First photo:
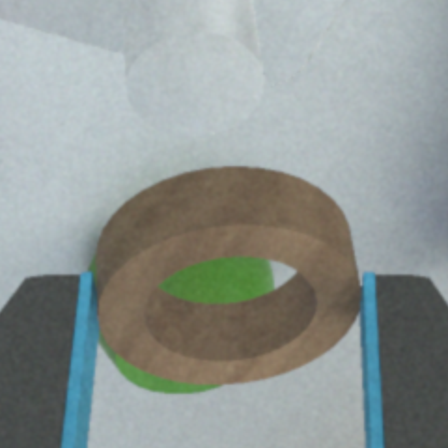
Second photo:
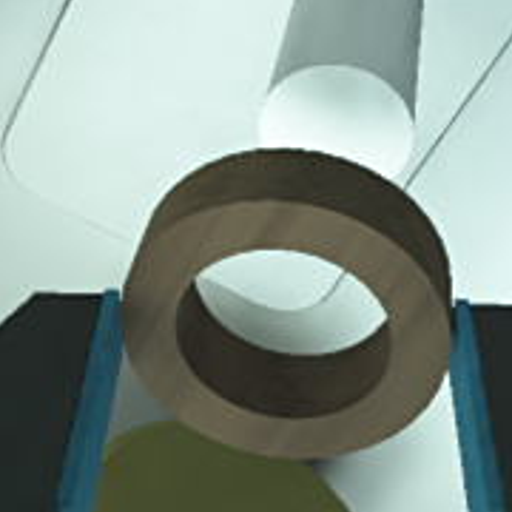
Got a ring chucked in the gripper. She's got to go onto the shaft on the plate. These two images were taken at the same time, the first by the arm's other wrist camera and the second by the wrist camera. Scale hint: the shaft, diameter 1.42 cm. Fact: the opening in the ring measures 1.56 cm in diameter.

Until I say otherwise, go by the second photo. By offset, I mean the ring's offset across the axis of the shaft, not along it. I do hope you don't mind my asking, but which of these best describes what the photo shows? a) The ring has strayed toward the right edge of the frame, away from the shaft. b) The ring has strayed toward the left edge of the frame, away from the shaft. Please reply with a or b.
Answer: b
